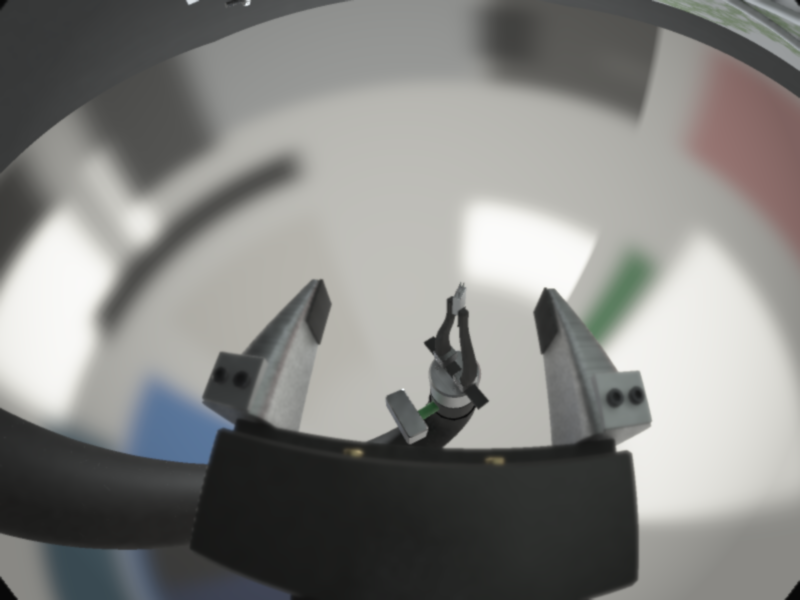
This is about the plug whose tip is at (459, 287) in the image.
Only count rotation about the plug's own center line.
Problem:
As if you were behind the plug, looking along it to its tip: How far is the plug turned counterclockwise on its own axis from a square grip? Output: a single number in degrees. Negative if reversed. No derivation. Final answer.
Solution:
-29.6
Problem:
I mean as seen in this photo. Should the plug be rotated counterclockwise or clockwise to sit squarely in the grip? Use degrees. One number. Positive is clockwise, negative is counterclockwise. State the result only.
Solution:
+29.6
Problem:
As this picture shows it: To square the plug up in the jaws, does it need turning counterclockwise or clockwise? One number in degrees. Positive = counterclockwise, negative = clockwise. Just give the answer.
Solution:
-29.6
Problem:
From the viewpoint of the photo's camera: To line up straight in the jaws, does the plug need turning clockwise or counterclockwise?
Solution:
clockwise
